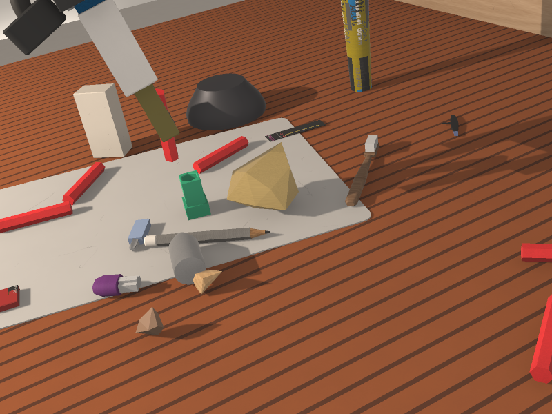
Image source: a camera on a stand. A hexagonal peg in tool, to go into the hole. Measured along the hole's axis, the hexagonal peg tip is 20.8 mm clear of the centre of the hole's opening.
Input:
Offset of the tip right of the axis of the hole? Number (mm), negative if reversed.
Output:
-10.8
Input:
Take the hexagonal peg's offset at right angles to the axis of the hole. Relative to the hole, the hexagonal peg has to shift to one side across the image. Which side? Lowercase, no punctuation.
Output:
right
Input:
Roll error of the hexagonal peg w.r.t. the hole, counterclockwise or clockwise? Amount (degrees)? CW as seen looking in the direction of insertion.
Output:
Unclear from this view: somewhere between 27° clockwise and 4° counterclockwise. A closer look or another angle would help.
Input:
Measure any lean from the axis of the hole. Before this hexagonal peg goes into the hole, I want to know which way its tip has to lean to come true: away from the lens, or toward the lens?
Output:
Toward the lens
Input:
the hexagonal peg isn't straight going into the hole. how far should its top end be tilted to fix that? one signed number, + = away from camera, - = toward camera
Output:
+16°
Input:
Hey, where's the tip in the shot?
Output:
[171, 157]
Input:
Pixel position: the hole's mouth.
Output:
[189, 176]
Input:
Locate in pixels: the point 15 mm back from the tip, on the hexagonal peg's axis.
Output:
[168, 144]
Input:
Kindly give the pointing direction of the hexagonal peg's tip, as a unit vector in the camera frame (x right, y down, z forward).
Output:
[0.06, 0.68, 0.73]
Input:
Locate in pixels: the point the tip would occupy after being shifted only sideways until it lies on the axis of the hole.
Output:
[184, 156]
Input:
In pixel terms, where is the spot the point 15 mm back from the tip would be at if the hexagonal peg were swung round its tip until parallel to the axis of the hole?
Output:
[168, 142]
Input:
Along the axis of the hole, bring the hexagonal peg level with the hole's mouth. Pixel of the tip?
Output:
[177, 177]
